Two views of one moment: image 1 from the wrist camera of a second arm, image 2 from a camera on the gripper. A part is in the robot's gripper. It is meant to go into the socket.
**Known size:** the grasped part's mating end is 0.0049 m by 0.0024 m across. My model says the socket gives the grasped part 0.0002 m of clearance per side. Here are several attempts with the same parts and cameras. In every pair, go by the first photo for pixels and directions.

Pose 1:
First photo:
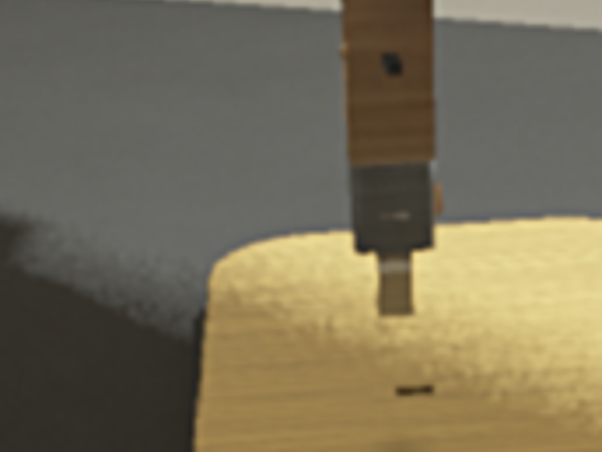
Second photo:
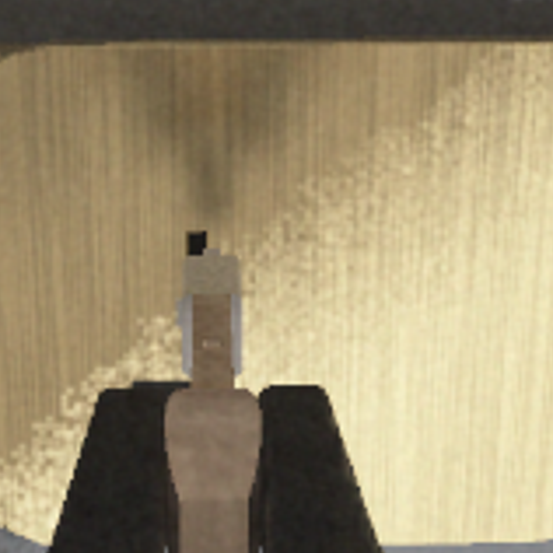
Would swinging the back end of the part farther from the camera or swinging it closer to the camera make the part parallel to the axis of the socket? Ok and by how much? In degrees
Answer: 0°
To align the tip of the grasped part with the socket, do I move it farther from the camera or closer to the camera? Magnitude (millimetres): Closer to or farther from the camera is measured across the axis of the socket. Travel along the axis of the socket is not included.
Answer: Closer, 1.9 mm
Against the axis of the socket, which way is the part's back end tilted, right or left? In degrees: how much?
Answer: 0°
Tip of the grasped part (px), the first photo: (395, 313)
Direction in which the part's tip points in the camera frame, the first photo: [0.05, 0.91, 0.41]

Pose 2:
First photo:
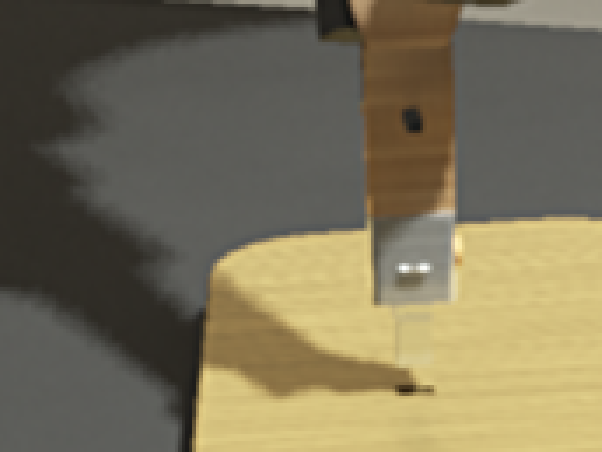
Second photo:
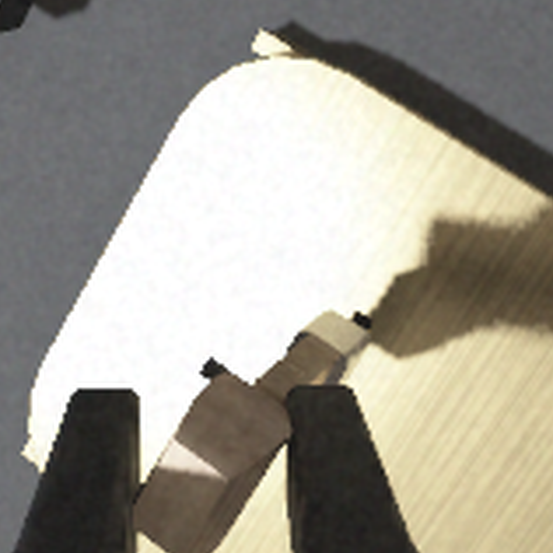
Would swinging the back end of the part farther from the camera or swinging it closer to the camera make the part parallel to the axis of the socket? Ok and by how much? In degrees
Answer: 0°
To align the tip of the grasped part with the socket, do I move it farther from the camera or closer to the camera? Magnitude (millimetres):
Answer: Farther, 0.1 mm
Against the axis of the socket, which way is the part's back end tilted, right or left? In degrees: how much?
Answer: 0°
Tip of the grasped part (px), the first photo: (414, 363)
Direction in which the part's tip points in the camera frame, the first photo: [0.05, 0.91, 0.41]
